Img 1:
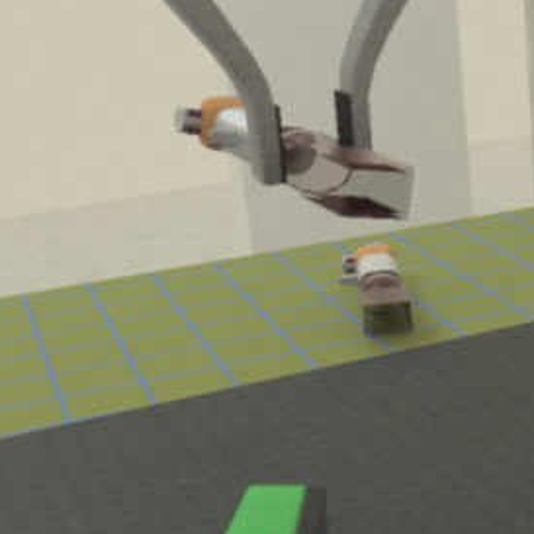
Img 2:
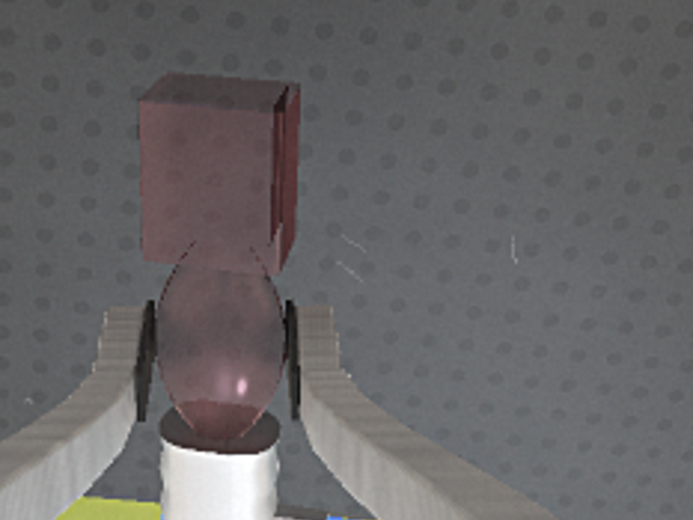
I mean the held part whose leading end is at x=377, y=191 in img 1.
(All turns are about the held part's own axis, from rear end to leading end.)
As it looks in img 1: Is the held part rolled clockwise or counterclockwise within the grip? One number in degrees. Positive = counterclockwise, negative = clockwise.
-13.0
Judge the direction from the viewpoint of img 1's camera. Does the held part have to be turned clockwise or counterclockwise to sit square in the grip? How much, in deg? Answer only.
13.0 deg counterclockwise
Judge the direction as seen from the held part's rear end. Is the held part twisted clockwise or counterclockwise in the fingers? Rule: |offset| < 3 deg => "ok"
Counterclockwise
